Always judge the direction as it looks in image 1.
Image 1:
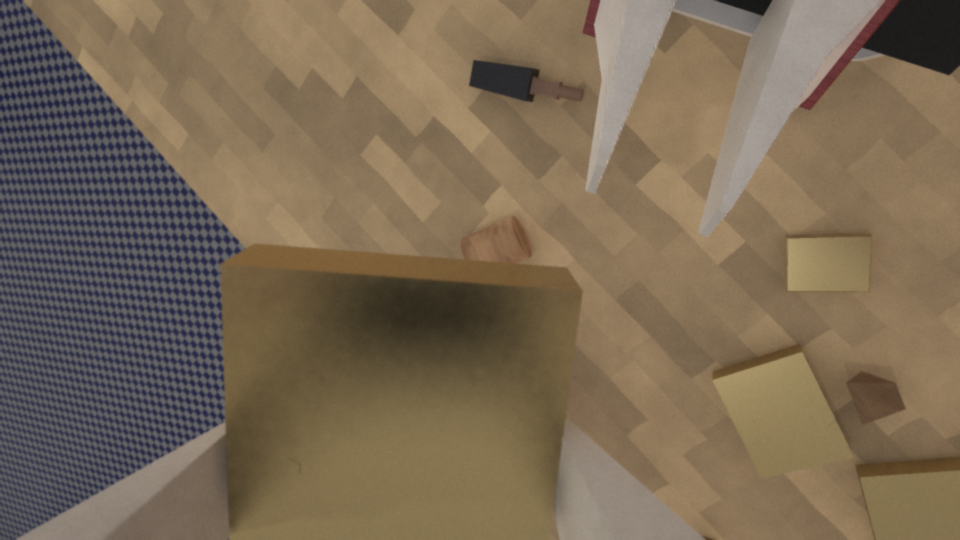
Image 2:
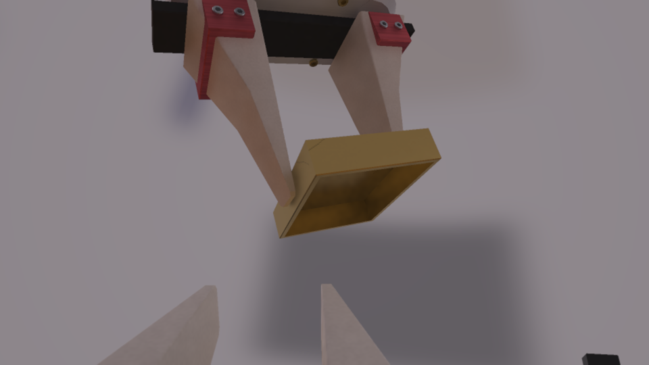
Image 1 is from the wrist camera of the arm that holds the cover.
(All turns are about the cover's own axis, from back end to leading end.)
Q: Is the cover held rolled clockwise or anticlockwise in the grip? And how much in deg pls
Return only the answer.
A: 4 degrees clockwise

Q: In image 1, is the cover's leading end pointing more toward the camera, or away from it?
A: away
